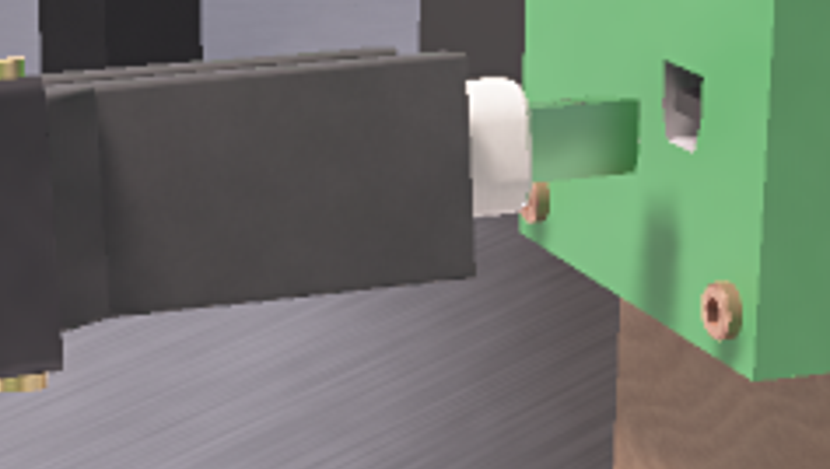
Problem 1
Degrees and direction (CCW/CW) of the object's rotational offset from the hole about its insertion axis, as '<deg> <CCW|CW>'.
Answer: 9 CCW
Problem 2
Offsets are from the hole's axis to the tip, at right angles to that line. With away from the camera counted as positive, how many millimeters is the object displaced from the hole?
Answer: 2.8 mm
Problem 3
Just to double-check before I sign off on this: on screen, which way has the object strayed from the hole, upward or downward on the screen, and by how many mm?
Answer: Downward, 2.1 mm
